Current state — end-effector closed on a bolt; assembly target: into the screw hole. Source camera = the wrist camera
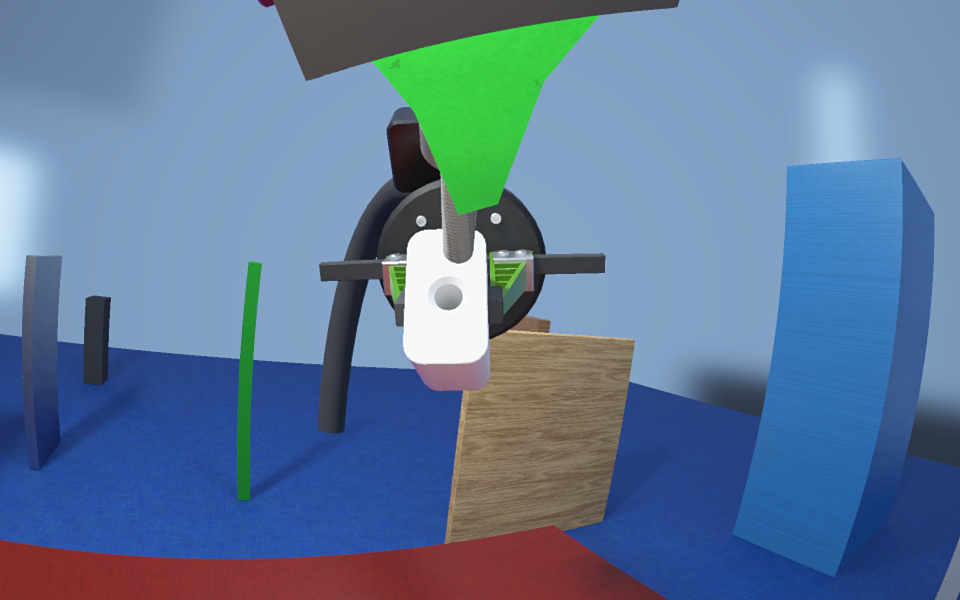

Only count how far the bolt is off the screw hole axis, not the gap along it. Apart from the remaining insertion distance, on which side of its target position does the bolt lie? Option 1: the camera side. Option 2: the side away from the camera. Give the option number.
1
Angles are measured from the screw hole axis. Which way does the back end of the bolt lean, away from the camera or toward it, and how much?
Away from the camera, 2.7 degrees.
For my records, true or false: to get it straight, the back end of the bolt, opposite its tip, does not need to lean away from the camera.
True
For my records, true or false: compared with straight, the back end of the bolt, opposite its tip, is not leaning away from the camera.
False
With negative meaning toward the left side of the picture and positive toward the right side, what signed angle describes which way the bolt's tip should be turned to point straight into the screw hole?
+5.3°
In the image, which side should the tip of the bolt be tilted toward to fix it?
Right
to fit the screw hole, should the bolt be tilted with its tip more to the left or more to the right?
right
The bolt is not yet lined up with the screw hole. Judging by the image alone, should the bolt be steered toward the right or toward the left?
Toward the left
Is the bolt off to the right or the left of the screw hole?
It's off to the right.
